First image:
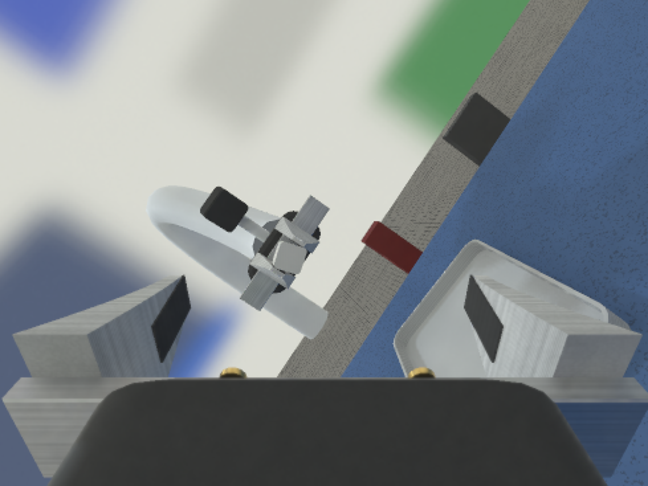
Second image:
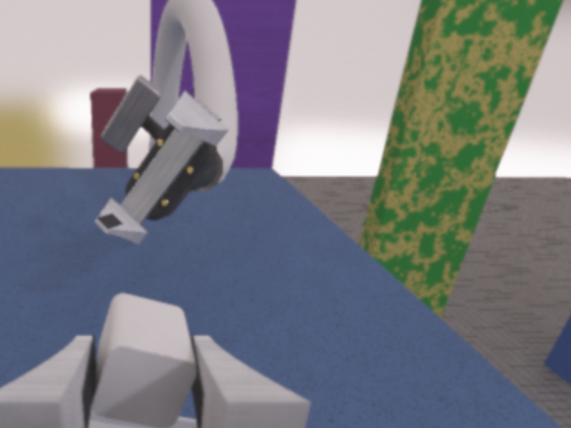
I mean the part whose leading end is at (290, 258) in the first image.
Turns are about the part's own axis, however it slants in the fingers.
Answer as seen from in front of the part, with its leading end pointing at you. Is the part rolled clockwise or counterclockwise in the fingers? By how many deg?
Counterclockwise, 16.6°

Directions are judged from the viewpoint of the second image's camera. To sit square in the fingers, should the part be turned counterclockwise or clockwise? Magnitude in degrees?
Counterclockwise, 16.6°
